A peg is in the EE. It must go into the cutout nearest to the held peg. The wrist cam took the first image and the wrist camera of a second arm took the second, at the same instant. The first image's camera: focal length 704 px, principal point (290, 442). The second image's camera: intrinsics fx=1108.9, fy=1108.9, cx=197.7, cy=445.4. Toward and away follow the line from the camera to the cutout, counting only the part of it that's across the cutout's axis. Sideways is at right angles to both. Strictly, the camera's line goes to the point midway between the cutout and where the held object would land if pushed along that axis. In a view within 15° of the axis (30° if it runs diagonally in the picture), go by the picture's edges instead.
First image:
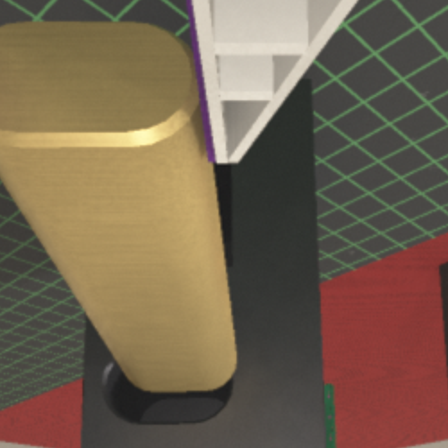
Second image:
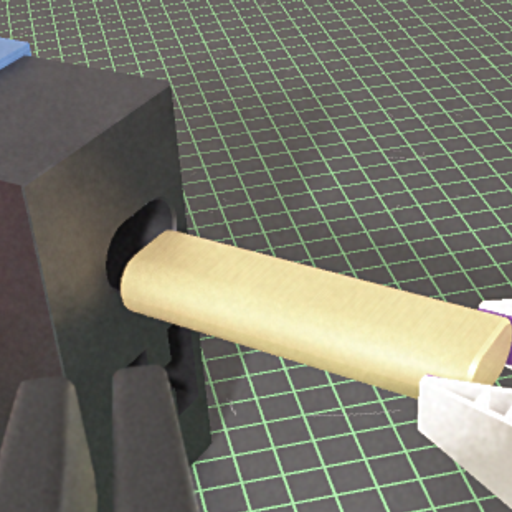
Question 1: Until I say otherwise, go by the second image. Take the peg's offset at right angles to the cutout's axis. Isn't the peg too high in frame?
No
